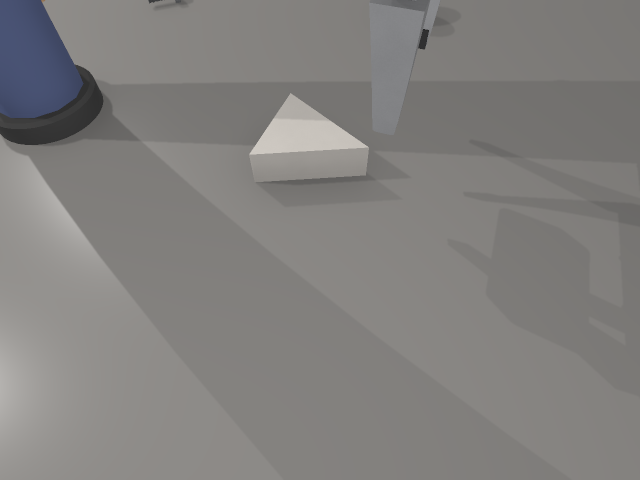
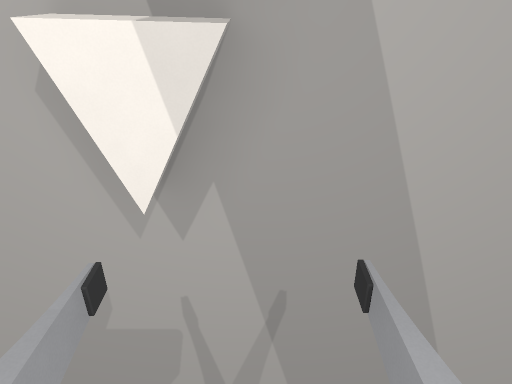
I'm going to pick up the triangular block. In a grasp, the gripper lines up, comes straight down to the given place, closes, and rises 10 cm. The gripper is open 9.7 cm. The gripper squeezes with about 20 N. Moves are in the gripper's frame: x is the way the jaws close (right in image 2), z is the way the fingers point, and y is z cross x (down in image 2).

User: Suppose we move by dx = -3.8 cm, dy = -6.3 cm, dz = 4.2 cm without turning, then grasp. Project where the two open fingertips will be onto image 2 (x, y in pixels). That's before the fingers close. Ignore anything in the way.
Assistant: (16, 87) and (254, 85)

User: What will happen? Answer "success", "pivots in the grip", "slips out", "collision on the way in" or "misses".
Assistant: success

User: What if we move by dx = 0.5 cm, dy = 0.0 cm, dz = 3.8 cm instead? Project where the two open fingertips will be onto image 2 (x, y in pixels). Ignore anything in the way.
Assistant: (142, 222) and (346, 220)

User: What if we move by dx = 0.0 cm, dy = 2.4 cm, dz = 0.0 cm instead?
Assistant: (115, 320) and (348, 317)

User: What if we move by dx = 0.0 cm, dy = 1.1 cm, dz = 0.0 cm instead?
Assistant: (110, 297) and (352, 295)
